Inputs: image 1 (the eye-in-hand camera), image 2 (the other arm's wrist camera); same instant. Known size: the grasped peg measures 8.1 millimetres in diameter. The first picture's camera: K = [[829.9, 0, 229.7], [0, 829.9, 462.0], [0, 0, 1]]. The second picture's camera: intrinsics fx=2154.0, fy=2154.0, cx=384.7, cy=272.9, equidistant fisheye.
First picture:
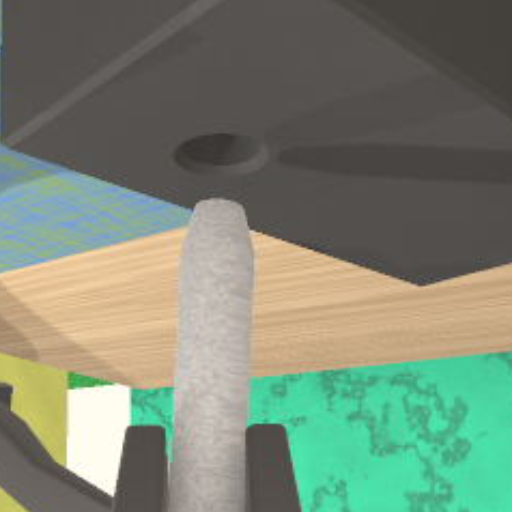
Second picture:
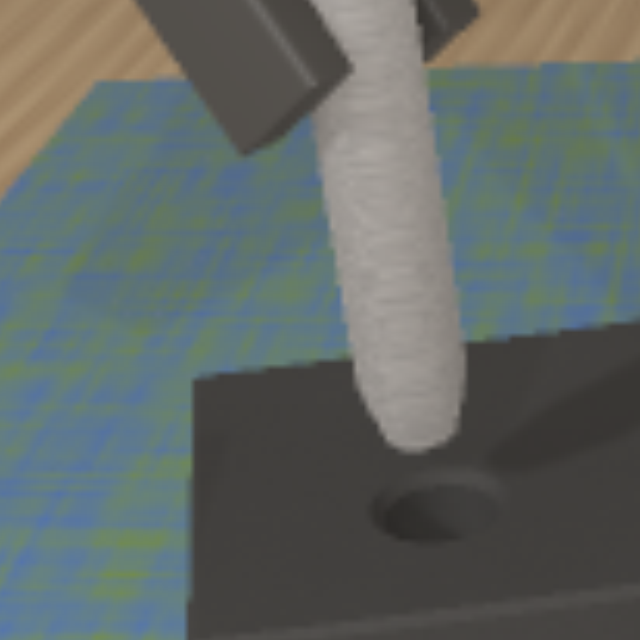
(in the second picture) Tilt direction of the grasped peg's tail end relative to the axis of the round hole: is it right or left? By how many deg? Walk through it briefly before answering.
Tip at [420, 430]
30 mm back along its center line: [361, 54]
If it were straight, that would be at [375, 46]
The difference has a component of 15.2 px left
At about 14.78 px/mm, that's 15.2 / 14.78 = 1.0 mm
Its tail end leans asin(1.0 / 30) = 2° that way, so its tip points right
Final answer: 2 degrees left
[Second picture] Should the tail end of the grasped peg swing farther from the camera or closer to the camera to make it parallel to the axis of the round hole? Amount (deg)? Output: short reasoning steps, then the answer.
If it were straight, the grasped peg would be seen about 61° from end-on
It's seen about 58° from end-on
Its tail end leans 61 - 58 = 3° closer to the camera, so its tip points farther from the camera
Final answer: 3 degrees farther
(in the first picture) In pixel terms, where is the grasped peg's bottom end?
[219, 208]
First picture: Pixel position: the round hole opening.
[221, 156]
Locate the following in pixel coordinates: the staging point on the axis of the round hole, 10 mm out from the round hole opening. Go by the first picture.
[222, 244]
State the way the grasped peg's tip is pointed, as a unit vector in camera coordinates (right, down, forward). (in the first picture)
[0.04, -1.00, 0.08]
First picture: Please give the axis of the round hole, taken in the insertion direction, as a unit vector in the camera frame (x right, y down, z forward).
[-0.01, -1.00, 0.08]
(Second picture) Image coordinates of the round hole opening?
[440, 504]
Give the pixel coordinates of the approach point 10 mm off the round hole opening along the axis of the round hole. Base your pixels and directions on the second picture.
[426, 387]
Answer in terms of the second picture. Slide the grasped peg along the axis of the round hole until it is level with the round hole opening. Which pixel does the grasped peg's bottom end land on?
[428, 502]
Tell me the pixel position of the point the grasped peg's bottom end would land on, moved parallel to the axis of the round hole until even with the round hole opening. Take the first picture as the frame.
[218, 152]
